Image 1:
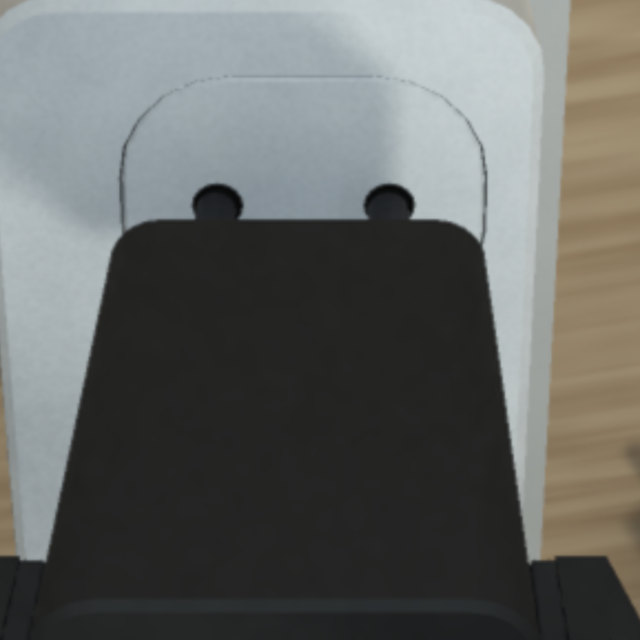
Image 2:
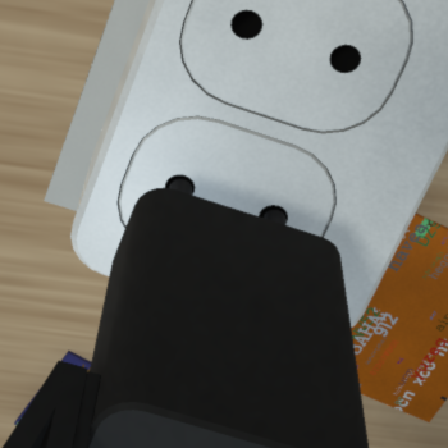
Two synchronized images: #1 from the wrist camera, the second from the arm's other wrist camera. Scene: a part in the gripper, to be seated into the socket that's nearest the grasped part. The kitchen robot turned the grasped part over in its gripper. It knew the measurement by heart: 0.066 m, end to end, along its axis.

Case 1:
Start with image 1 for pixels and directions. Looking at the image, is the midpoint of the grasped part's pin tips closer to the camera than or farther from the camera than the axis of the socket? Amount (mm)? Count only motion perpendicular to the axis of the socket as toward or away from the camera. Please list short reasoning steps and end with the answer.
Image 1: tip at (301, 207), socket at (303, 205)
Image 2: tip at (227, 202), socket at (226, 202)
Let g be the gap along the axis, d the offset away from image 1's camera, and s the offset to the right in image 1
s ≈ -0.2 mm
In image 1 it looks 0.2 mm out along the axis: 0.56 g + 0.83 d = 0.2
In image 2 it looks 0.0 mm out along the axis: 0.56 g - 0.78 d - 0.29 s = 0.0
Solving: g = 0.1 mm, d = 0.2 mm
Final answer: 0.2 mm farther
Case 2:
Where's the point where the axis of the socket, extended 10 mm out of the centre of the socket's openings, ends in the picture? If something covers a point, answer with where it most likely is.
(301, 260)
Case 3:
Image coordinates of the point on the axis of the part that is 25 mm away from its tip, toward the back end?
(297, 356)
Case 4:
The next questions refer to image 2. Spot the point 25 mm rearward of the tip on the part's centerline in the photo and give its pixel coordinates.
(225, 289)
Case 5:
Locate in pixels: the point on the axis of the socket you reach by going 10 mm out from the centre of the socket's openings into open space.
(225, 234)
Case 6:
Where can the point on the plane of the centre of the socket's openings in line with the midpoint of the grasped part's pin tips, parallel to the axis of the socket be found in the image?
(227, 202)
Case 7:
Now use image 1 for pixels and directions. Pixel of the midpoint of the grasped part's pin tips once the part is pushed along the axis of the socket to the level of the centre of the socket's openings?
(301, 206)
